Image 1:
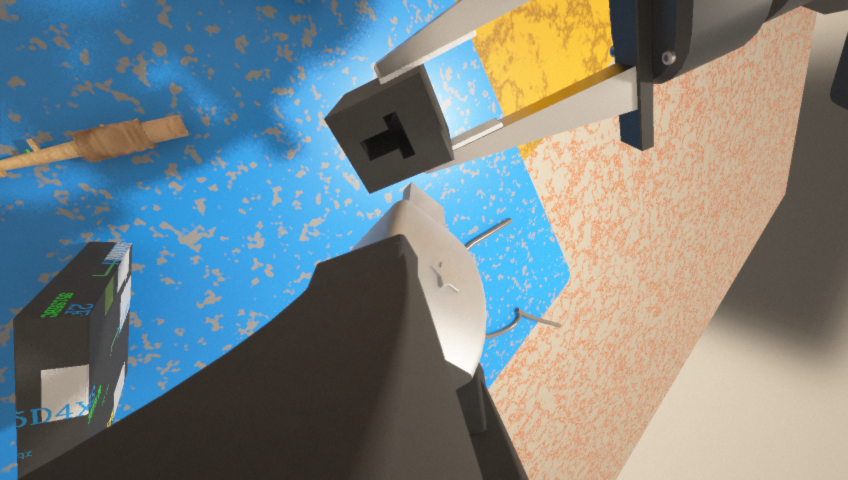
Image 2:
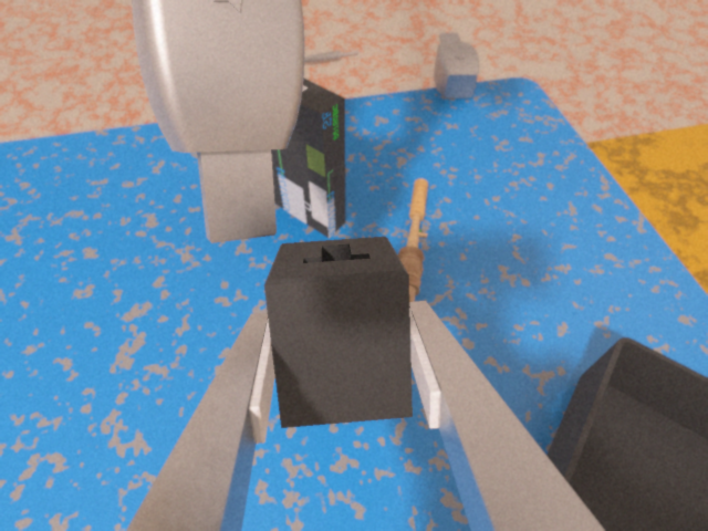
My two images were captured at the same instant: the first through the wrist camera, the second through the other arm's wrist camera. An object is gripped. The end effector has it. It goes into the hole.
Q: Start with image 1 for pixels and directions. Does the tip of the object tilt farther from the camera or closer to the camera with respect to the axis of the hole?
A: Farther
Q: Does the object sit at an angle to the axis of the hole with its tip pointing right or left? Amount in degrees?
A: 1° right
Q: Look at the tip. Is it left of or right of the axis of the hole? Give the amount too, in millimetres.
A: 14.3 mm right
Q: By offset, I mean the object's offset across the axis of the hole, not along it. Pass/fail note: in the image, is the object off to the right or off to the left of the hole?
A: Off to the right
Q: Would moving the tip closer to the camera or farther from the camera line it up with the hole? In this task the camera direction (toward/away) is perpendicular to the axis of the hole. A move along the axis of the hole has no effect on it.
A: Closer
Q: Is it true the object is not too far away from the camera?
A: No
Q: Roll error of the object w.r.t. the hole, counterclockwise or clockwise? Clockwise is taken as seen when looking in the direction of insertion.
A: Counterclockwise
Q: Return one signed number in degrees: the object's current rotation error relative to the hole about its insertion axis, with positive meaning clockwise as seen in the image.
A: -25
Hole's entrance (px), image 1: [385, 142]
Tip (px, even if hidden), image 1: [414, 208]
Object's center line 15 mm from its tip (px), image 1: [412, 228]
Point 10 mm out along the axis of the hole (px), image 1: [382, 153]
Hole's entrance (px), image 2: [336, 252]
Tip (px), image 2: [236, 233]
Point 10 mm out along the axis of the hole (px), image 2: [333, 216]
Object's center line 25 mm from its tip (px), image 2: [227, 135]
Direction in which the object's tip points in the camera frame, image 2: [0.02, 0.96, 0.28]
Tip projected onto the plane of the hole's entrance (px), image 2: [239, 259]
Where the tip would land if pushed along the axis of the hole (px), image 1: [414, 199]
